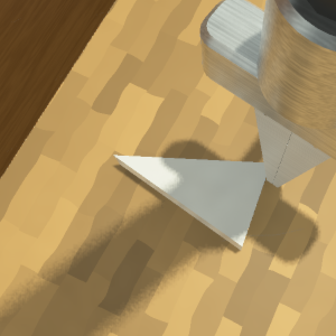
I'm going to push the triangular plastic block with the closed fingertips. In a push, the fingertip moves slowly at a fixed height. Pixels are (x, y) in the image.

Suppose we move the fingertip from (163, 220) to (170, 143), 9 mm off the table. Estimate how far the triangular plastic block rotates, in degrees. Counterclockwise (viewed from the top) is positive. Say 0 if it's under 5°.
-37
